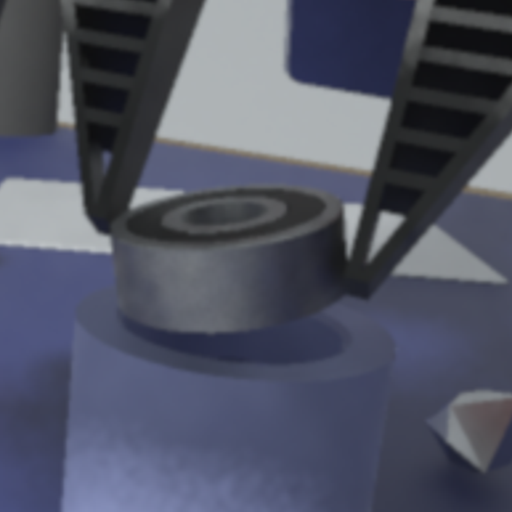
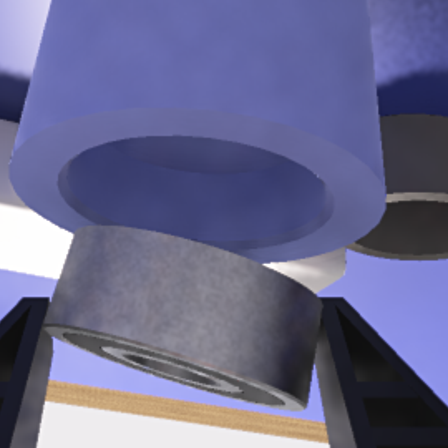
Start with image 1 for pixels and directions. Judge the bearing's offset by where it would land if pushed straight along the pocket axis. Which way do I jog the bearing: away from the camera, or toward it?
away
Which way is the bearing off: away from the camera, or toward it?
toward
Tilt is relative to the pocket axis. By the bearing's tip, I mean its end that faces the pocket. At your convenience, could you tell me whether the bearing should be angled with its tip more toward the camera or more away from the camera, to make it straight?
Toward
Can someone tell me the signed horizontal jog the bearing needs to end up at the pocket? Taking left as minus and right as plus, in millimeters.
+0.6 mm
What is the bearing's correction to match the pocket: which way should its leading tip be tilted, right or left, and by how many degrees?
Left, 11.1 degrees
